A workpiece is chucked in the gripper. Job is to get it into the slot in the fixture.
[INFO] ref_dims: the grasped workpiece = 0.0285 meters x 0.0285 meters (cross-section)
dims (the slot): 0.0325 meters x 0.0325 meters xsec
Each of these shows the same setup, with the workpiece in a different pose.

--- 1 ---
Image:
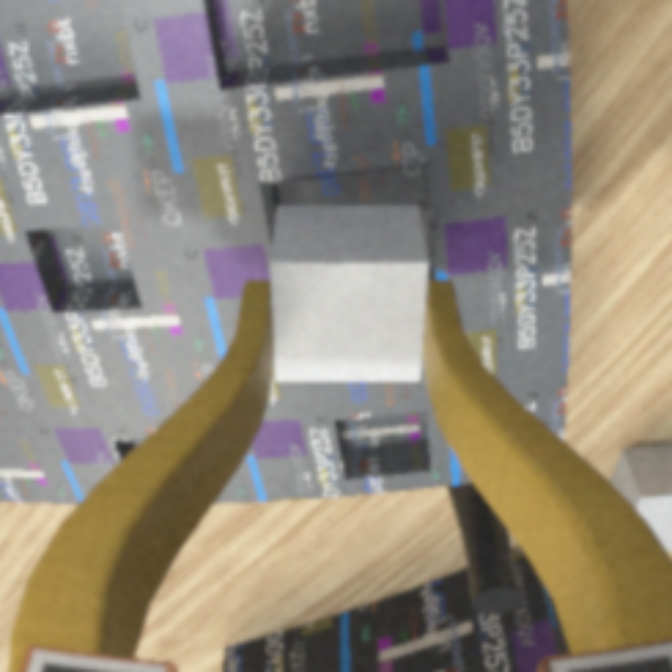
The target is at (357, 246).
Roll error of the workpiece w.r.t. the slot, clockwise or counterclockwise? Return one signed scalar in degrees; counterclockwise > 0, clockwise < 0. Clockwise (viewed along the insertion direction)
-7.2

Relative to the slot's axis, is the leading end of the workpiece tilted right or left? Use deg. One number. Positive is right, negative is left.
0.0

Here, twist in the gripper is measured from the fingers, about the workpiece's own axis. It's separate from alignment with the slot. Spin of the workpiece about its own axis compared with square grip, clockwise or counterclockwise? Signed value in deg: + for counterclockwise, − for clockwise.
0.0

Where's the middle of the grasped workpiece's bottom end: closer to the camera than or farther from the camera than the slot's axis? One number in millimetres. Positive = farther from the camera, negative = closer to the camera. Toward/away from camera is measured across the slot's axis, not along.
2
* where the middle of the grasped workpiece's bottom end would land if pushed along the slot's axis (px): (347, 253)

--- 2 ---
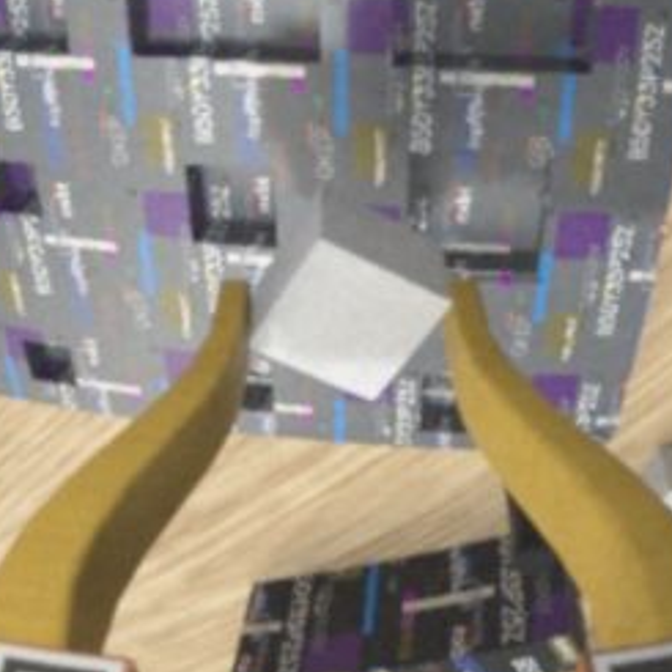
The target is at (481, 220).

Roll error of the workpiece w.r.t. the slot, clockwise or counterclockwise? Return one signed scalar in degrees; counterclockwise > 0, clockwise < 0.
-30.2

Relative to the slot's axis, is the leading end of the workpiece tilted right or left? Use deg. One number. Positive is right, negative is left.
-6.6

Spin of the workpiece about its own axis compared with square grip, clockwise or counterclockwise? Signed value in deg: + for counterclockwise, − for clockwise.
-30.2

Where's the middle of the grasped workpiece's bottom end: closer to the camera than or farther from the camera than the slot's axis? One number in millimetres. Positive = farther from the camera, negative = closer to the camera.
-5
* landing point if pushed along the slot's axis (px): (359, 196)

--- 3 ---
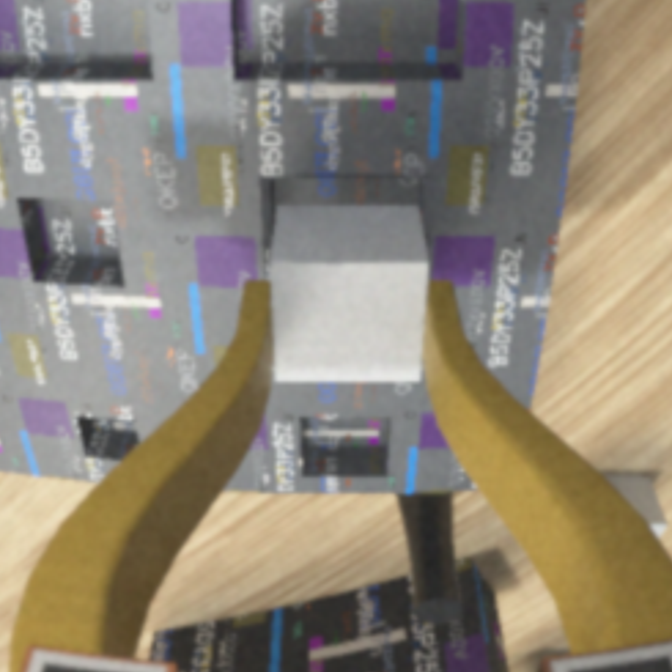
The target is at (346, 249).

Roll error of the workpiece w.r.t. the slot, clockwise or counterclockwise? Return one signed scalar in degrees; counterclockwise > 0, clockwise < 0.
0.0

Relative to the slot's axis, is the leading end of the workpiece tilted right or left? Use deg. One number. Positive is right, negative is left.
0.0

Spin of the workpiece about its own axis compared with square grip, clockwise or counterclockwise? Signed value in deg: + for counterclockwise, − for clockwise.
0.0

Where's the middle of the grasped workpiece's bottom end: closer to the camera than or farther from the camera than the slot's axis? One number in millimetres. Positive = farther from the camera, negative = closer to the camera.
0
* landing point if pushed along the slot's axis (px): (346, 249)

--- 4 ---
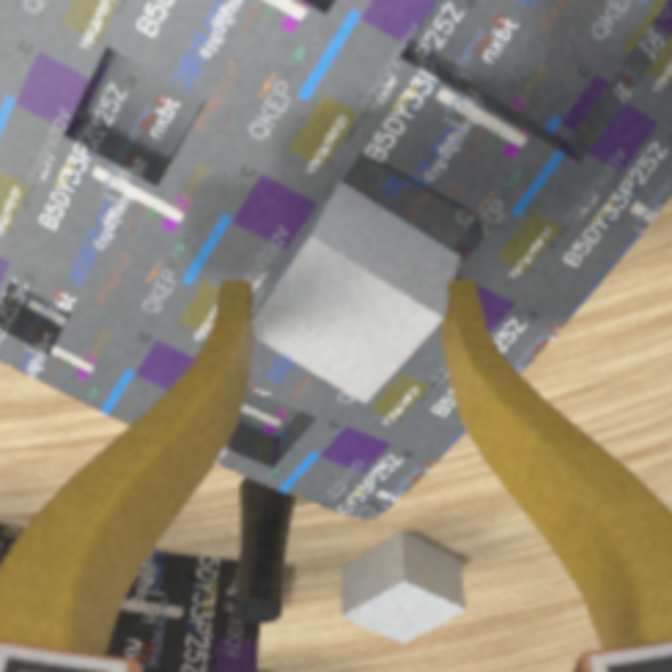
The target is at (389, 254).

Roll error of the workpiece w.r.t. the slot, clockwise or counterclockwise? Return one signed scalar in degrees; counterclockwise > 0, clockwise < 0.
1.3

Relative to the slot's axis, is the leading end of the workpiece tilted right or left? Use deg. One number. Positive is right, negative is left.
14.5

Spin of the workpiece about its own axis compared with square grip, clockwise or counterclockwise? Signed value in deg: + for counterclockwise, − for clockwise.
-29.5

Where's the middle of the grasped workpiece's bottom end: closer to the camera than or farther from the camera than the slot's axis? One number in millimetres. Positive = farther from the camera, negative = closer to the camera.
-2
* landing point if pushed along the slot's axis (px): (364, 251)

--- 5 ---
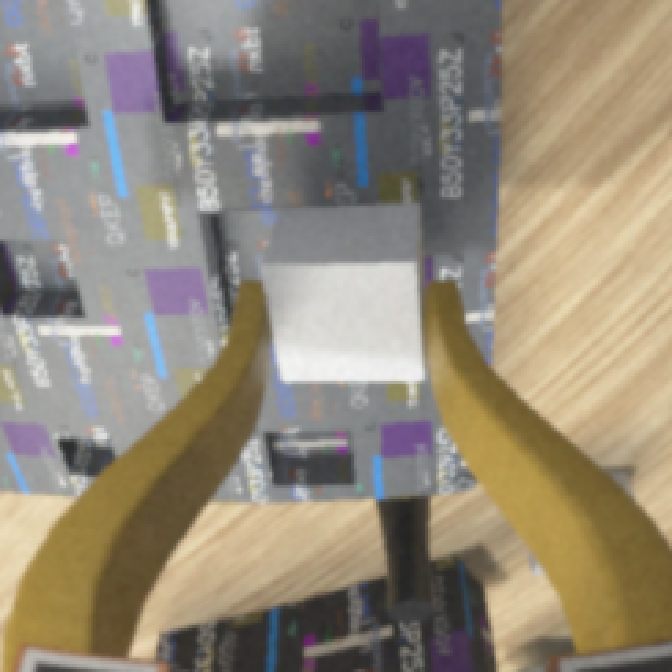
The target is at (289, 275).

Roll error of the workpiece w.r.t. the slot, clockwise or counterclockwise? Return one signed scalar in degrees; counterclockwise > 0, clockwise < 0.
2.8

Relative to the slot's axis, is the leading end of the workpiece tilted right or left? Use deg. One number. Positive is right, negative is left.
7.0

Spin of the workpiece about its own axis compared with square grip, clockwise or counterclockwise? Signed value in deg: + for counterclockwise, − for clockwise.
6.4

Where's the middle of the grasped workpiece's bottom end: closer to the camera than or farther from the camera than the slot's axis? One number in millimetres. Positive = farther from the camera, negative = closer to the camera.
-10
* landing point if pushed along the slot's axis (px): (355, 241)

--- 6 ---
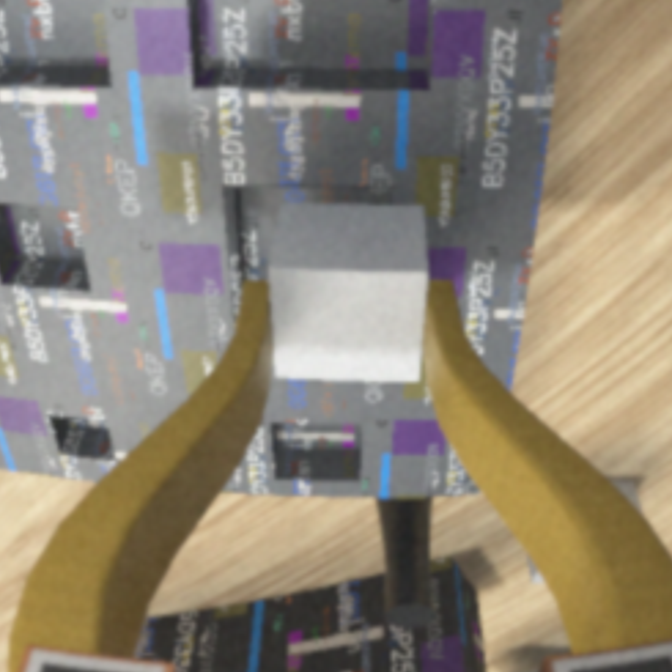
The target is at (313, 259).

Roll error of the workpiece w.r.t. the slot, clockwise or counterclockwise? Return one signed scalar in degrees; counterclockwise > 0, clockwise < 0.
0.0

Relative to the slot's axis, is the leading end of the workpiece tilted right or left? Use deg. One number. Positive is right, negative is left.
1.6

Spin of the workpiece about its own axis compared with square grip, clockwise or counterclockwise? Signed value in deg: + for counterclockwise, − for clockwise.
0.1

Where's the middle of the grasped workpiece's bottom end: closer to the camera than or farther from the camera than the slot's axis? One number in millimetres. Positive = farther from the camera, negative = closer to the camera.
-1
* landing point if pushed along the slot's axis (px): (351, 256)

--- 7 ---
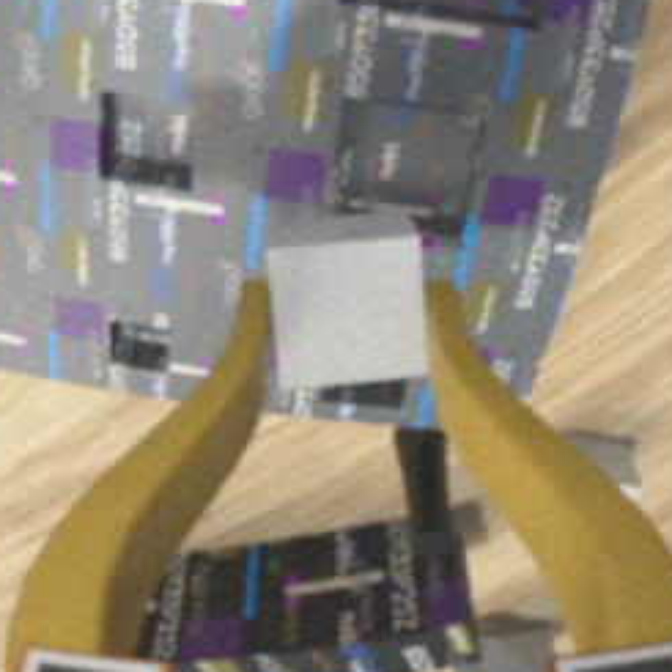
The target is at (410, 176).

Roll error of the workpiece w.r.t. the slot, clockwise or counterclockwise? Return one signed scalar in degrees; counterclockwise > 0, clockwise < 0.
12.3

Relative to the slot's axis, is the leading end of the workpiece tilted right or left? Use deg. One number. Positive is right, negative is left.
-4.5

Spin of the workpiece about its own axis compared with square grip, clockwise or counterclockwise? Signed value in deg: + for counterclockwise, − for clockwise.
4.6

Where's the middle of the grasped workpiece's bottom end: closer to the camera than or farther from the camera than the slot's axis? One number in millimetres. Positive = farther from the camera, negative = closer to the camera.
10
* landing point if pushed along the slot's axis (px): (341, 220)

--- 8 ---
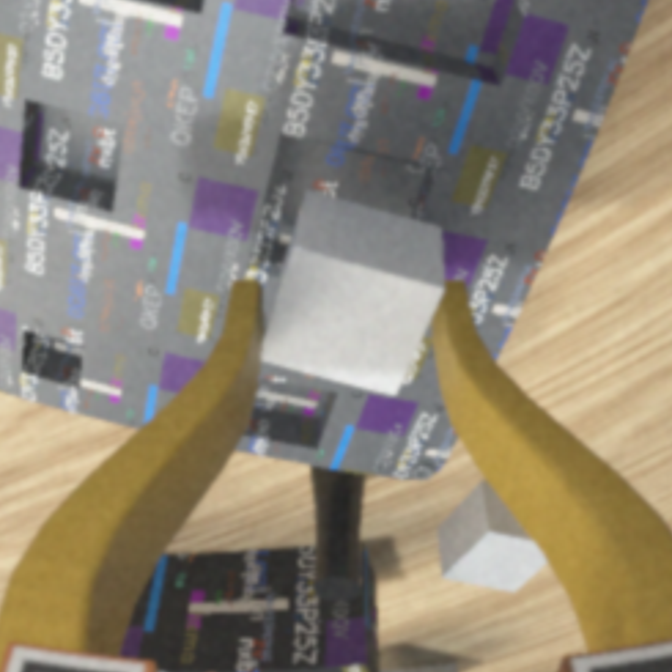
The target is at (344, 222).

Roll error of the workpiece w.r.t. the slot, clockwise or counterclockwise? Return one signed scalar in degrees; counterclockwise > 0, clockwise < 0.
-1.9

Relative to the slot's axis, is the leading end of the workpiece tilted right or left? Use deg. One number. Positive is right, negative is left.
4.1

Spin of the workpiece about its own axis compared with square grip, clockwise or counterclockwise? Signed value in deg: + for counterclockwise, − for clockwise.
-16.0

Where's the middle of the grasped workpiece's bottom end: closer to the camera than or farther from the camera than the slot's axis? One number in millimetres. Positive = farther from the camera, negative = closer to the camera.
4
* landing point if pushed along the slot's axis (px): (354, 237)
